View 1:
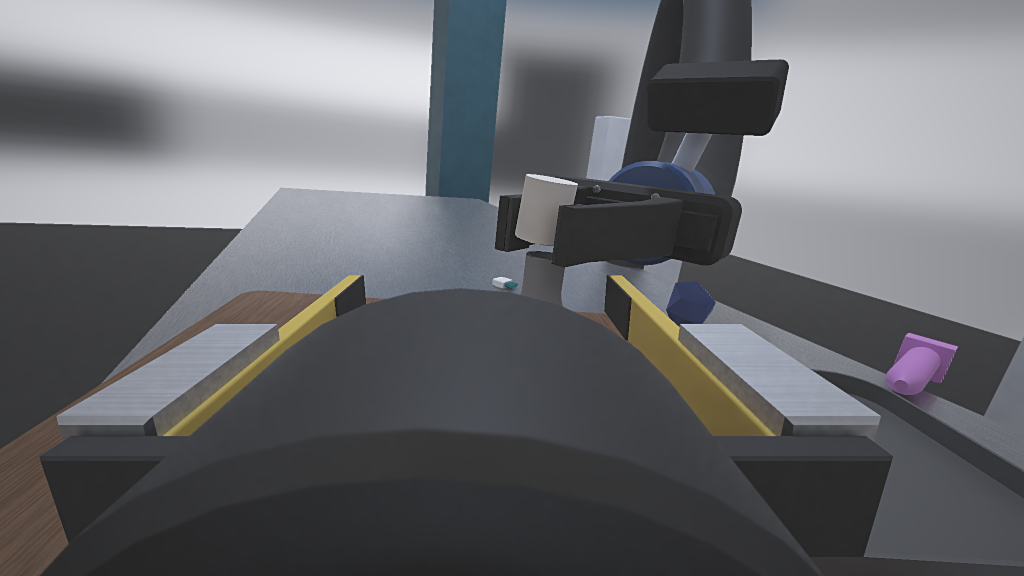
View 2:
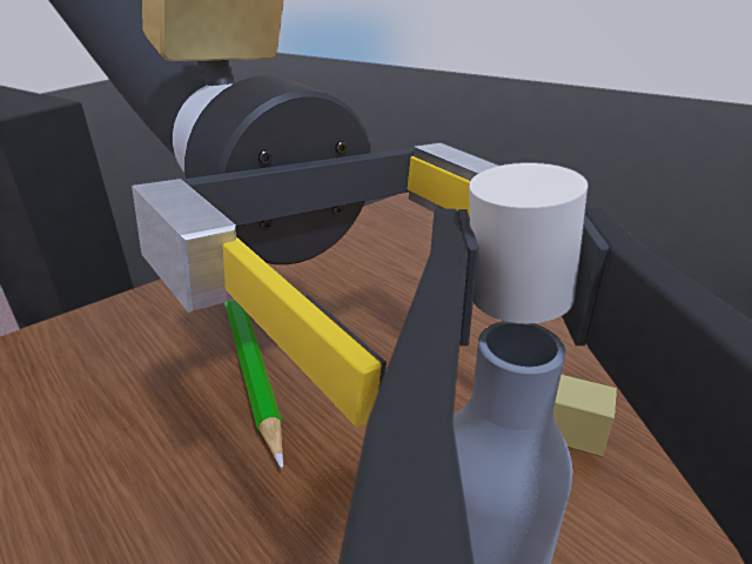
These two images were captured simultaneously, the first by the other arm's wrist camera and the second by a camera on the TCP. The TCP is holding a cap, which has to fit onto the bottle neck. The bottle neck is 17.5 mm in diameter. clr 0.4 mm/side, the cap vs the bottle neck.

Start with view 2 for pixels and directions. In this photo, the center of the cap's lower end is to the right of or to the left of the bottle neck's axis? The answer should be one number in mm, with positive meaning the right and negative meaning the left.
-1.6

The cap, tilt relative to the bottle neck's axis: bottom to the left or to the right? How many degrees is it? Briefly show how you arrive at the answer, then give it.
Bottom at (521, 294)
20 mm back along its center line: (525, 206)
If it were straight, that would be at (535, 205)
The difference has a component of 8.8 px to the left
At about 5.48 px/mm, that's 8.8 / 5.48 = 1.6 mm
Its top leans asin(1.6 / 20) = 5° that way, so its bottom points to the right
Final answer: 5° right

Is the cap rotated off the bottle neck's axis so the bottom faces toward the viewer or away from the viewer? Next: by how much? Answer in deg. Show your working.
If it were straight, the cap would be seen about 58° from end-on
It's seen about 57° from end-on
Its top leans 58 - 57 = 1° toward the viewer, so its bottom points away from the viewer
Final answer: 1° away

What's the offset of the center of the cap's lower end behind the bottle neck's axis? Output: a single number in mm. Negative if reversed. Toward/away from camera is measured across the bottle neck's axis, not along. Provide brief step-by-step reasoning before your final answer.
View 2: bottom at (521, 294), bottle neck at (521, 344)
View 1: bottom at (539, 238), bottle neck at (546, 255)
Let g be the gap along the axis, d the offset away from view 2's camera, and s the offset to the right in view 2
s ≈ -1.6 mm
In view 2 it looks 10.0 mm out along the axis: 0.8 g + 0.6 d + 0.01 s = 10.0
In view 1 it looks 6.3 mm out along the axis: 0.98 g - 0.15 d + 0.16 s = 6.3
Solving: g = 7.7 mm, d = 6.5 mm
Final answer: 6.5
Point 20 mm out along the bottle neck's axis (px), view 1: (552, 208)
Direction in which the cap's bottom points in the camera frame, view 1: [-0.17, 0.93, 0.34]
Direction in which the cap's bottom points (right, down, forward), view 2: [0.10, 0.84, 0.53]
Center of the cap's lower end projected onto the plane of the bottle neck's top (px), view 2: (516, 324)
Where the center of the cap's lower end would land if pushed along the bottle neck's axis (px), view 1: (537, 256)

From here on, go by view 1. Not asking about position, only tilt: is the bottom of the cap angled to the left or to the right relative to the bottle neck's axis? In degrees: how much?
4° left

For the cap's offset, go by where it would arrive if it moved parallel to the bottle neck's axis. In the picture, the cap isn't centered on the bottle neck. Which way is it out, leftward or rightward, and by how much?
Leftward, 3.7 mm
